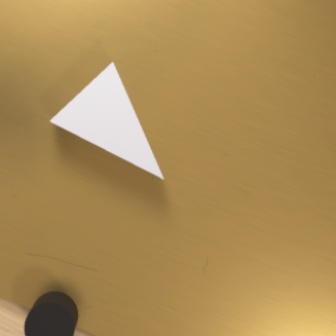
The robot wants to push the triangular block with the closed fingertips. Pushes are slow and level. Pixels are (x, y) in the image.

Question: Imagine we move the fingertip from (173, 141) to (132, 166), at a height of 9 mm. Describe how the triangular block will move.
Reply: It slides, and turns clockwise by about 30° (seen from above).
